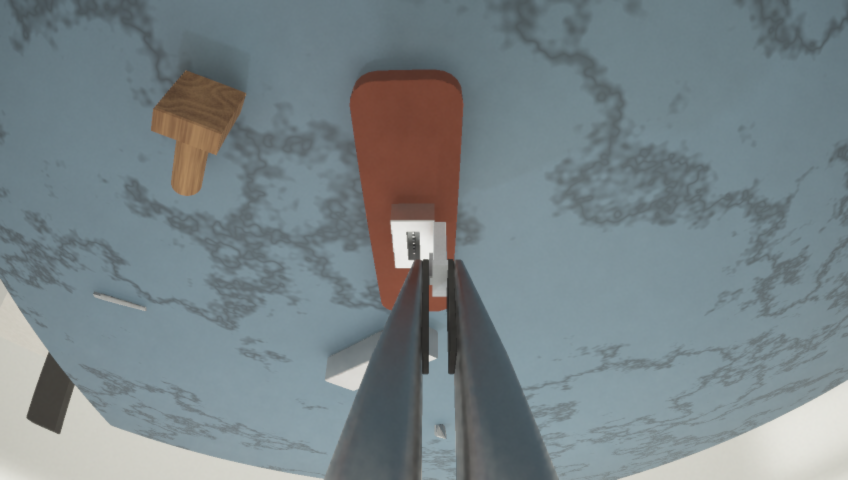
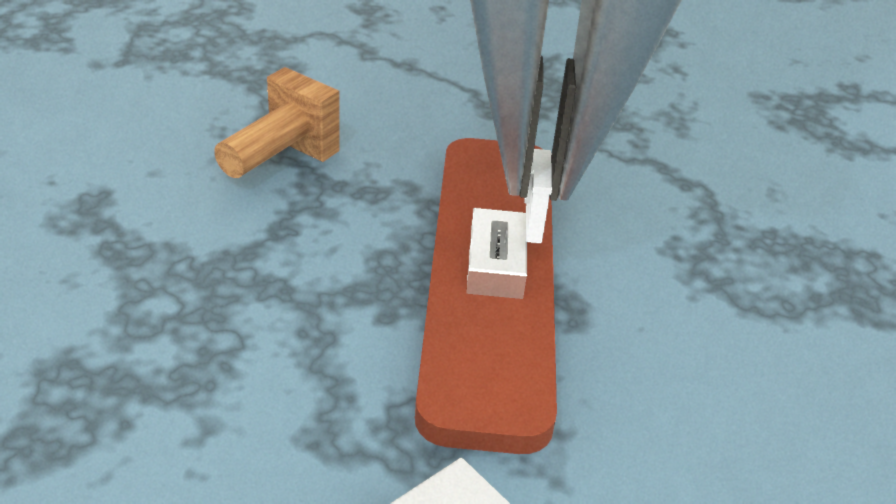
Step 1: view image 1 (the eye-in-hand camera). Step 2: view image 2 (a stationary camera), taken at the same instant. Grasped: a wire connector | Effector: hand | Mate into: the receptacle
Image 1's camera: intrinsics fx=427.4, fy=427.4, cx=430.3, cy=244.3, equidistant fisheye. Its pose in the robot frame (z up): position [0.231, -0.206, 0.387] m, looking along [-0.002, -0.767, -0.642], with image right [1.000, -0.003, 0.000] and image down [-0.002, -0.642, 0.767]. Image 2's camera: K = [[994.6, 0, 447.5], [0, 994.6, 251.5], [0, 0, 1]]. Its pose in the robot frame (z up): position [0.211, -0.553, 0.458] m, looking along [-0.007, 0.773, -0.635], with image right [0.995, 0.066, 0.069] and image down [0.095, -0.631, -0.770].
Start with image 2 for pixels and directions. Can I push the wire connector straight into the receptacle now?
Not yet. Shift the wire connector 9.1 mm left and 7.6 mm toward the camera. Then slide it straight in.
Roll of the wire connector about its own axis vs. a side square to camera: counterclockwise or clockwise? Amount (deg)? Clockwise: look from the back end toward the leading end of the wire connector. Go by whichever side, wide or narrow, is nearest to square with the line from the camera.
counterclockwise, 5.3°
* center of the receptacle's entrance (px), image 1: (413,246)
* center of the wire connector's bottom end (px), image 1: (439,237)
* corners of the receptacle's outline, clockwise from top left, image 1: (405,231), (419,231), (420,260), (408,260)
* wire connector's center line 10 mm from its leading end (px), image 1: (439,258)
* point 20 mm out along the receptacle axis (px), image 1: (412,290)
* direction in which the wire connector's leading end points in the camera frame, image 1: [0.00, -0.77, 0.64]
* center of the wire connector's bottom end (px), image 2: (533,224)
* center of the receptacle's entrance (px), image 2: (499,239)
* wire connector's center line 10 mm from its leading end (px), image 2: (538,196)
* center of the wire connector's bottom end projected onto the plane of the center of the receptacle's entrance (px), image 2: (533,228)
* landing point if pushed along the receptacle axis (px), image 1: (439,234)
